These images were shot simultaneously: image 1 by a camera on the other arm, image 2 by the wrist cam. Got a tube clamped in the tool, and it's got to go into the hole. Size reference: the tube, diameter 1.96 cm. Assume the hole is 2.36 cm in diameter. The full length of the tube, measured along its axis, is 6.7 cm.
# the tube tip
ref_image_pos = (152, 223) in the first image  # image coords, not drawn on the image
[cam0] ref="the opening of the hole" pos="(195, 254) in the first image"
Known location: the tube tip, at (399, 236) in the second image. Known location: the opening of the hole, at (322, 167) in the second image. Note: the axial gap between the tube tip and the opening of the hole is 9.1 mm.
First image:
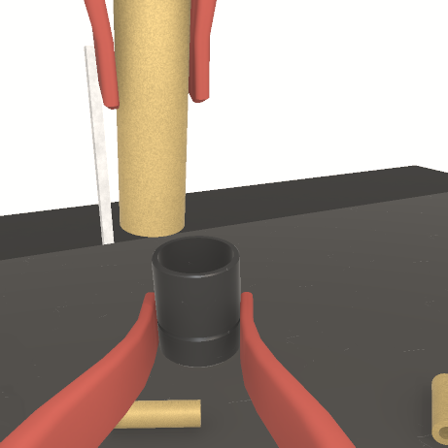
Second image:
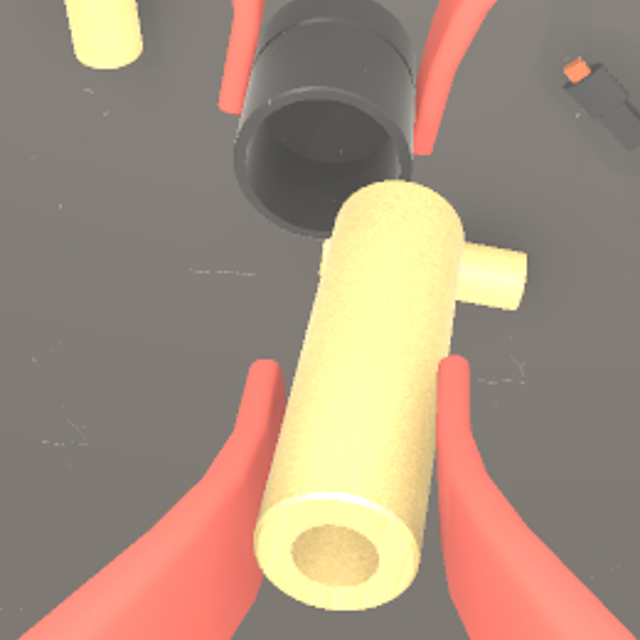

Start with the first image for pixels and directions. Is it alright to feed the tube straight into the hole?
Not yet. Tilt the tube's rear end 5° to the left, pivoting on its tip. Move the tube 12.5 mm to the right and 5.1 mm toward the viewer. Then slide it straight in.
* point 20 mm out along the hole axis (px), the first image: (192, 194)
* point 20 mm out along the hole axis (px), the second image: (313, 240)
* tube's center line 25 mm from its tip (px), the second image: (379, 337)
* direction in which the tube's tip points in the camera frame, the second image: [0.08, -0.61, 0.79]
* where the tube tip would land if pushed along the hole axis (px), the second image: (401, 203)
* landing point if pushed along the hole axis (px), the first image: (154, 249)
